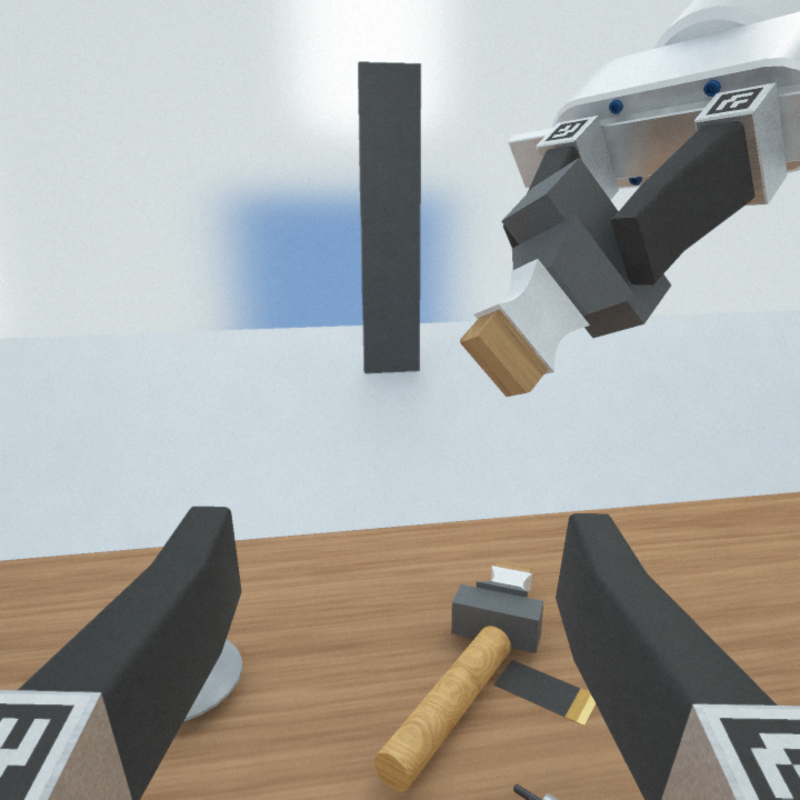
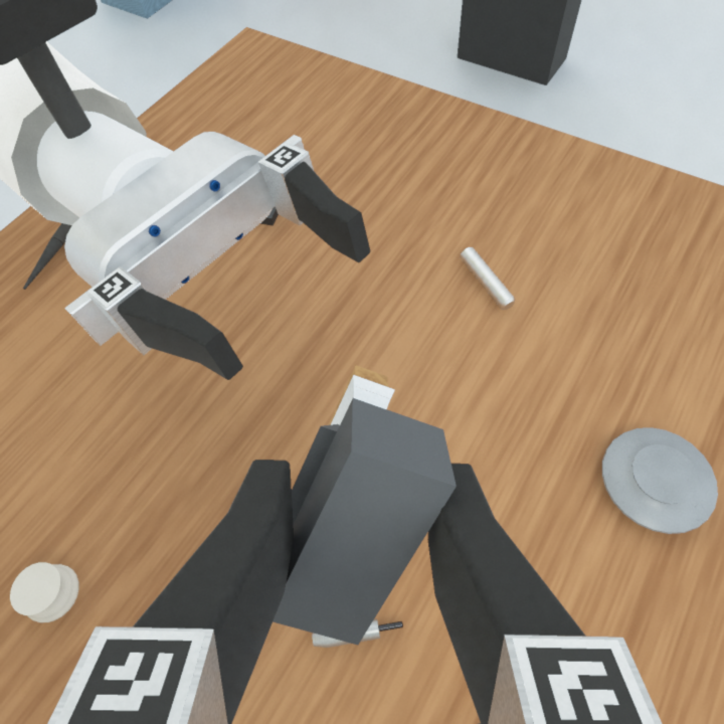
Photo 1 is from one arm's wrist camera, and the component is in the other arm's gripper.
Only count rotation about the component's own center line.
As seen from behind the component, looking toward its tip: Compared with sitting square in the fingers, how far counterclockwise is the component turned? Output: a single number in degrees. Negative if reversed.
-22
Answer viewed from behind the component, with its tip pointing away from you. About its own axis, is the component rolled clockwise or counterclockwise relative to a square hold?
clockwise
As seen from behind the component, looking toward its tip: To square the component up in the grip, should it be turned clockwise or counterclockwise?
counterclockwise
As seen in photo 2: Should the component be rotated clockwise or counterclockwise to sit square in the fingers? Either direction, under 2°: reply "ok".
counterclockwise
